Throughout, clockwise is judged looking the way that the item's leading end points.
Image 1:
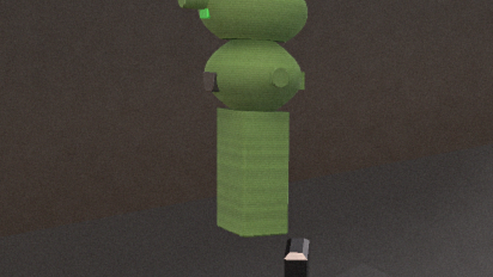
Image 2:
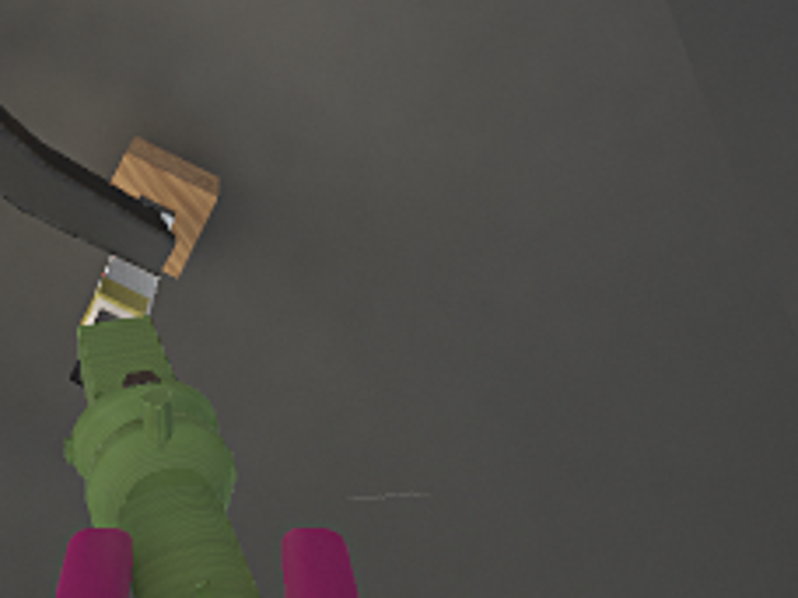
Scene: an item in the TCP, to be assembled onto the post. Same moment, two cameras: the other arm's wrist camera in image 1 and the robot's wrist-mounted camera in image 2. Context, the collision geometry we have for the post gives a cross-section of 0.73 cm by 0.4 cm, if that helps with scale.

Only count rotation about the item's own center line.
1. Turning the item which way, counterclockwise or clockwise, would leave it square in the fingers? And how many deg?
3 deg clockwise
